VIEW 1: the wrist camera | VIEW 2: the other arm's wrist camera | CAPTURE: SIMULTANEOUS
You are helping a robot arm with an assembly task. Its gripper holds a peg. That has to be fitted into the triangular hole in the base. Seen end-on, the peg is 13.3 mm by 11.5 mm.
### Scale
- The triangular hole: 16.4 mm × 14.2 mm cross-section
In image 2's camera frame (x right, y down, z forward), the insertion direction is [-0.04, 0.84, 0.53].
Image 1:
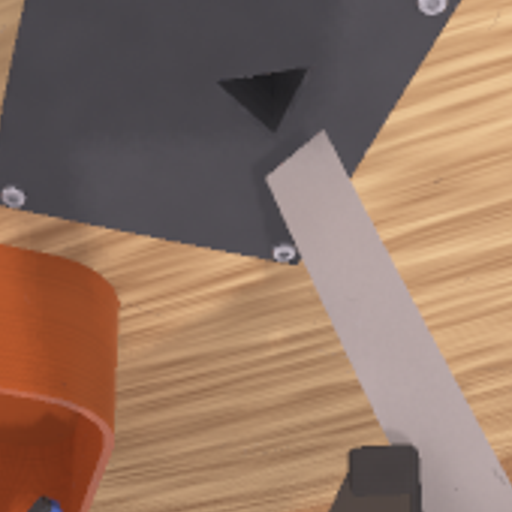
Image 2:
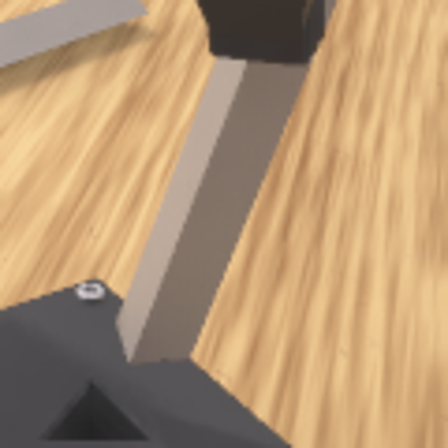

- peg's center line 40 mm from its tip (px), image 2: (236, 118)
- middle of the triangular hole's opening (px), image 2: (96, 417)
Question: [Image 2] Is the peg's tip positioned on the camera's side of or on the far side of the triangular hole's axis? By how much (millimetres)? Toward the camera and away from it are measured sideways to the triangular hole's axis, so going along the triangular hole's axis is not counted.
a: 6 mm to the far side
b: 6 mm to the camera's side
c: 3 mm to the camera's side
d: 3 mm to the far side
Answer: d
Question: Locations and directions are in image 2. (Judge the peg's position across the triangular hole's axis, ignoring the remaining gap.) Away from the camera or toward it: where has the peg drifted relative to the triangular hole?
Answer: Away from it
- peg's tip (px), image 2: (144, 350)
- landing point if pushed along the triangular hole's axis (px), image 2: (139, 407)
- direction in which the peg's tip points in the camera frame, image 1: [-0.43, -0.77, 0.48]
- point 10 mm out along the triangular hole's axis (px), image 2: (99, 367)
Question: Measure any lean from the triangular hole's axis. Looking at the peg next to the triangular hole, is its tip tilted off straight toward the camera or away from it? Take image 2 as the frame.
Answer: Its tip is tilted off toward the camera.
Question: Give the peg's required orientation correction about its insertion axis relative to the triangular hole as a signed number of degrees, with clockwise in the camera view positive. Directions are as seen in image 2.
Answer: 32.6°
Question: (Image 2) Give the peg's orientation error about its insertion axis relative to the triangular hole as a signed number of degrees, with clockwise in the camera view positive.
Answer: -32.6°
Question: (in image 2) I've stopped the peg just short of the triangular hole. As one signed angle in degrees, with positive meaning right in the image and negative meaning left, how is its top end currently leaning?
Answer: 15.4°
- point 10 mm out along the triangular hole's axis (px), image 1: (269, 135)
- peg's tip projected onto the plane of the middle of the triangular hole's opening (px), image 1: (301, 114)
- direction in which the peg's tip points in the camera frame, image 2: [-0.32, 0.87, 0.37]
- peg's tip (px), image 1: (306, 158)
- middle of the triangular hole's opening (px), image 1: (266, 97)
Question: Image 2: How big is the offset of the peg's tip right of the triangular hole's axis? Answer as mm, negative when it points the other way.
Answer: 7
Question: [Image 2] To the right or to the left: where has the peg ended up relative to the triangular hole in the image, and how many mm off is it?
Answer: To the right, 7 mm
